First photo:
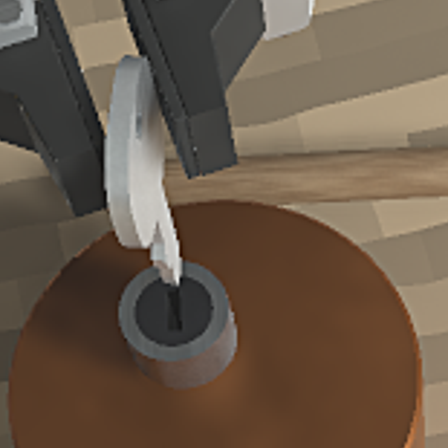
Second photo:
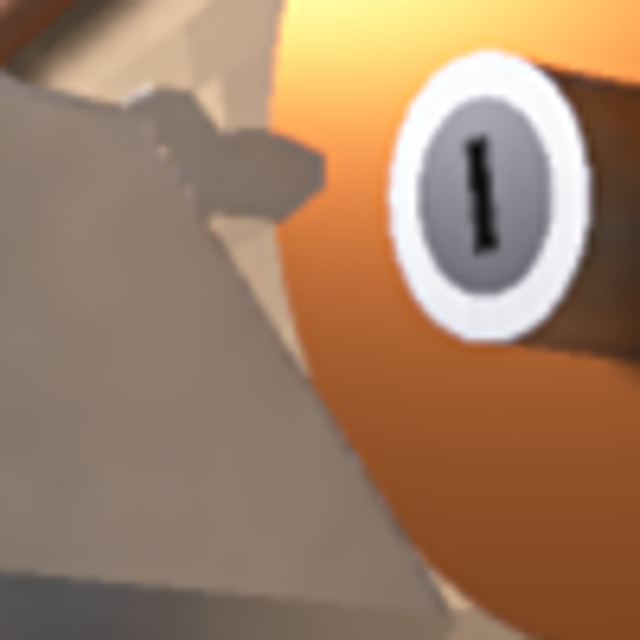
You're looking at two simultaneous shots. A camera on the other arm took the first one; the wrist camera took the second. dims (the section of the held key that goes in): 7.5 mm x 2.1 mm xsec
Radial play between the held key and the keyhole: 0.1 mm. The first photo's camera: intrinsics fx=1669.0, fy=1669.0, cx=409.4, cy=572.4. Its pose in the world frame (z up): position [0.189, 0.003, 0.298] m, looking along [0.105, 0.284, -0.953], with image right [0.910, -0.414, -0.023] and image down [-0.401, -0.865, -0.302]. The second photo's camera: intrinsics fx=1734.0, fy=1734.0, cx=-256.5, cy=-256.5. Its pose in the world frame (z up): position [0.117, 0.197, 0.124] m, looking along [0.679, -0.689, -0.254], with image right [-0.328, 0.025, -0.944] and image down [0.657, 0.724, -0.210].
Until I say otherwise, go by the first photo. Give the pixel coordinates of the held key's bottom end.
(173, 277)

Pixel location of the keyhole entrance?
(173, 310)

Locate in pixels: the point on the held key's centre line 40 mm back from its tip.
(133, 143)

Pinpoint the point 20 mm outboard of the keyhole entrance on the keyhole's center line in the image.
(154, 253)

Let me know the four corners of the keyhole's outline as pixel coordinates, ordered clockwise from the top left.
(165, 290), (179, 289), (181, 330), (168, 331)

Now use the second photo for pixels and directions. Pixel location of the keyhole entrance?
(481, 194)

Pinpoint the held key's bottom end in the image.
(316, 170)

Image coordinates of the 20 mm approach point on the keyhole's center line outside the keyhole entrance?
(223, 150)

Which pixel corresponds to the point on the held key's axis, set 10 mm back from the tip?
(183, 149)

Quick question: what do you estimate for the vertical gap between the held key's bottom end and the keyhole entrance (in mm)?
12 mm

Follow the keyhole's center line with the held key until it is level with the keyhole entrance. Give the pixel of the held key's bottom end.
(464, 196)

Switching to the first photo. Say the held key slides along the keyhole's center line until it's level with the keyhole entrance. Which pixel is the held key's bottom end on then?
(183, 310)

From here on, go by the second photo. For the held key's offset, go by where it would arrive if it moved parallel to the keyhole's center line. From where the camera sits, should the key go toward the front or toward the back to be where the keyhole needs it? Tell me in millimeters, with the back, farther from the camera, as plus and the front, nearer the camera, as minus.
-2 mm

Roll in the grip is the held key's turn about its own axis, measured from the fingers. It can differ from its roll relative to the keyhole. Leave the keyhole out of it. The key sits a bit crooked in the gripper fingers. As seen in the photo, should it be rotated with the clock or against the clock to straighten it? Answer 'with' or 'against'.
against

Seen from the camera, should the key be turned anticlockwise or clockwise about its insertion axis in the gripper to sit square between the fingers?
Anticlockwise

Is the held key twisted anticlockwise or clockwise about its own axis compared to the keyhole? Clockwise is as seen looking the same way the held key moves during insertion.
Clockwise

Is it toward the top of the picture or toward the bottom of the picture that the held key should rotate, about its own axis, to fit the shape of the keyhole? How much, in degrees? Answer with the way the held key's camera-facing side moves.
Up, 9°
